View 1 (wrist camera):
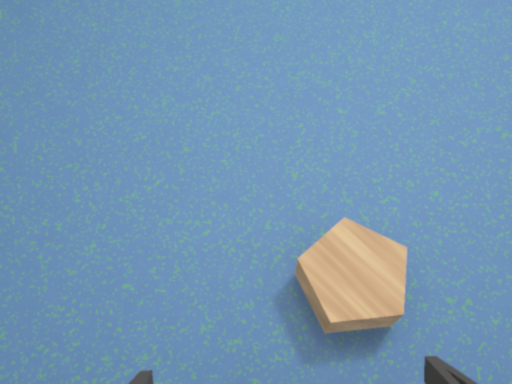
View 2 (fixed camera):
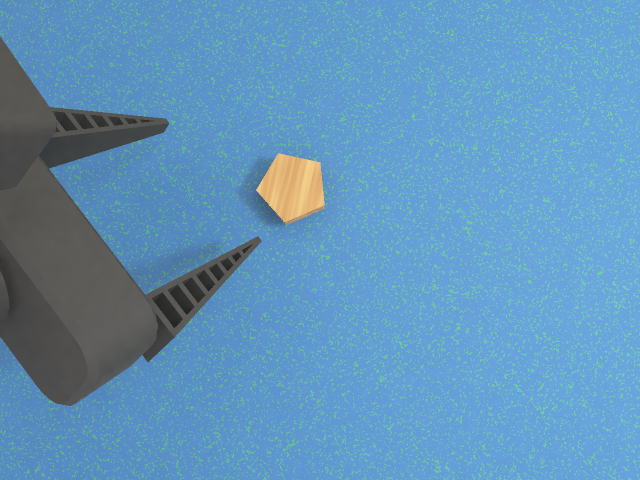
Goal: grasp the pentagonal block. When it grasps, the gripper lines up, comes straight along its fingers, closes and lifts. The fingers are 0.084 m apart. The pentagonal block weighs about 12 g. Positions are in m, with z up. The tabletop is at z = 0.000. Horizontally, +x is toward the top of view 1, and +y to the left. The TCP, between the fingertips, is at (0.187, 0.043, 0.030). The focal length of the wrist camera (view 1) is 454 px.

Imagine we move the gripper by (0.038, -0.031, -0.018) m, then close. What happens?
It's held firmly, and lifts cleanly.

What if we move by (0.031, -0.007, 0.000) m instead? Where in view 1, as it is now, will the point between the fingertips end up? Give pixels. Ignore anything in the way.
(305, 278)

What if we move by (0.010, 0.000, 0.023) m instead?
(292, 325)

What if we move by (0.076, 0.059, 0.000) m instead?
(132, 170)

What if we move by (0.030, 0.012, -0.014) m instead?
(252, 295)

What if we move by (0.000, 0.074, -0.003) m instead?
(53, 377)
